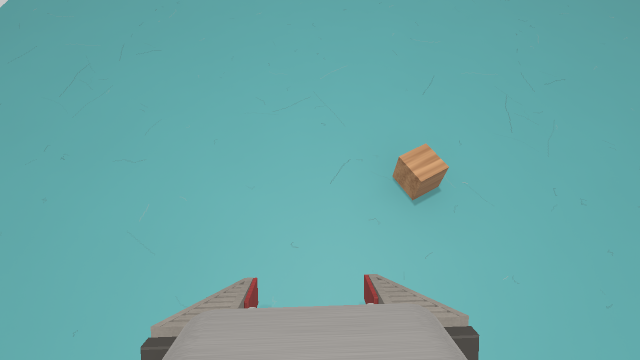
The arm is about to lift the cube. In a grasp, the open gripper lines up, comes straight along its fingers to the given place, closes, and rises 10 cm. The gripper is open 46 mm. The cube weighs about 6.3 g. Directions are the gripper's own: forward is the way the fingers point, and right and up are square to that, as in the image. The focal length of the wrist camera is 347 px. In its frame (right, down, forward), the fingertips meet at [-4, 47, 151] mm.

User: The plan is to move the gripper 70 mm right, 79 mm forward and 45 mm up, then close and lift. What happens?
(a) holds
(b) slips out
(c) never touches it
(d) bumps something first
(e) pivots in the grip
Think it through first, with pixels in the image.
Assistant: Open fingertips: [381, 169] and [451, 168]
Their height above the table: 10 mm
Way in: clear.
The fingers overlap it by 20 mm from their tips.
Width at the pads: 28 mm
Once gripped, the pads press on it head-on.
Weight: about 6.3 g
Center of mass: [419, 171]
The pads can hold that.
Answer: a

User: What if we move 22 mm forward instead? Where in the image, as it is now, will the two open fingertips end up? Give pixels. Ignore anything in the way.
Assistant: [264, 271] and [356, 268]

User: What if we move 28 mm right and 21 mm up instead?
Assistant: [321, 240] and [428, 237]
